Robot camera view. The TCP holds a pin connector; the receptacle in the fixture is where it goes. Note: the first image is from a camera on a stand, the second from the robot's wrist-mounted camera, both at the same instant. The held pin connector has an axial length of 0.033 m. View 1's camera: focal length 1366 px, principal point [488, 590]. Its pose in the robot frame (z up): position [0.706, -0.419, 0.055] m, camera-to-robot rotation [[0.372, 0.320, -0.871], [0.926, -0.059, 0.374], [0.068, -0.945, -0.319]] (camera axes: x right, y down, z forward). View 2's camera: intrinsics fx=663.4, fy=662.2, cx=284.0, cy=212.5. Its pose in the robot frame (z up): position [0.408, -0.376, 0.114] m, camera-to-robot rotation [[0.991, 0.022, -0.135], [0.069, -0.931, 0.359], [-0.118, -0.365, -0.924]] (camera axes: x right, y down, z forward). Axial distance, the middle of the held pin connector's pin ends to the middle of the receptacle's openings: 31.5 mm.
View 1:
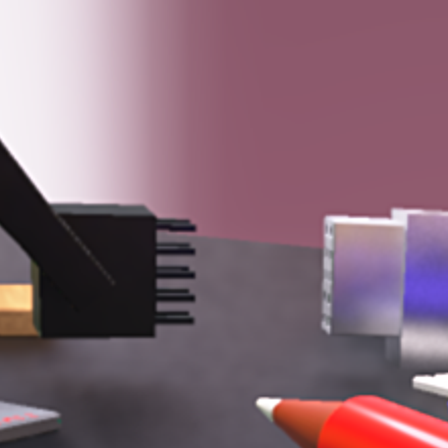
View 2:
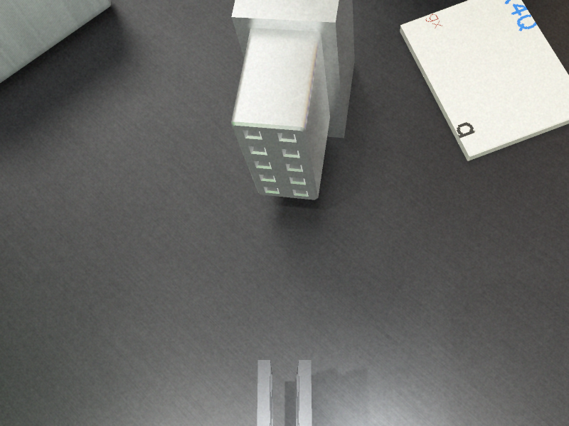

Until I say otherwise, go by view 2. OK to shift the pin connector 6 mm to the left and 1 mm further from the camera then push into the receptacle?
No. Tilt the pin connector's tail end 8.7° to the left, pivoting on its tip. Roll it 6.8° anticlockwise, as seen from its tail end. Then make that move, and push it straight in.
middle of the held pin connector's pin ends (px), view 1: [191, 271]
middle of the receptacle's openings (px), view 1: [327, 275]
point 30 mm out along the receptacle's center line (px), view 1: [195, 270]
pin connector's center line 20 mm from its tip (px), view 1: [99, 271]
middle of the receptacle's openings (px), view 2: [278, 166]
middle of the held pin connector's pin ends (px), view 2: [284, 371]
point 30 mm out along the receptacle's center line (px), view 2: [245, 355]
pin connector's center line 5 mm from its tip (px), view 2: [284, 408]
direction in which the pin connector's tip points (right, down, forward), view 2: [0.00, -0.93, 0.36]
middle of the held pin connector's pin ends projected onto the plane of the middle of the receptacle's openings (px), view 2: [315, 168]
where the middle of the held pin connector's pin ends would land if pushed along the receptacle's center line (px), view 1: [332, 277]
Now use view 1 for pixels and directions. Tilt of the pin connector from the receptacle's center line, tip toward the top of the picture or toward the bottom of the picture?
up
